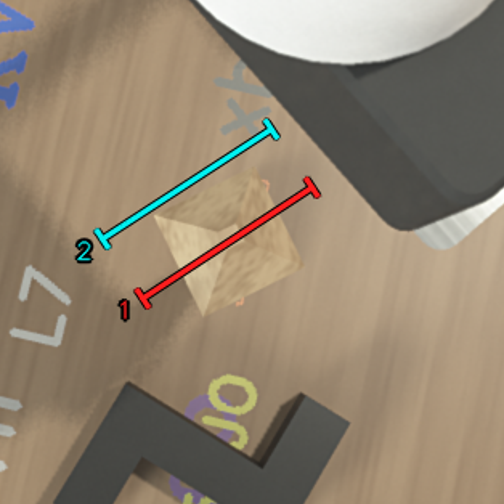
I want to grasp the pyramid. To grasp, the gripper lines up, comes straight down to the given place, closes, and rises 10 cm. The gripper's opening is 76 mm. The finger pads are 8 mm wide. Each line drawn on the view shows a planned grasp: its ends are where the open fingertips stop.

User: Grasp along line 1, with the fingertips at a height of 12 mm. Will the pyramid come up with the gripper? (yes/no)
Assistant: no
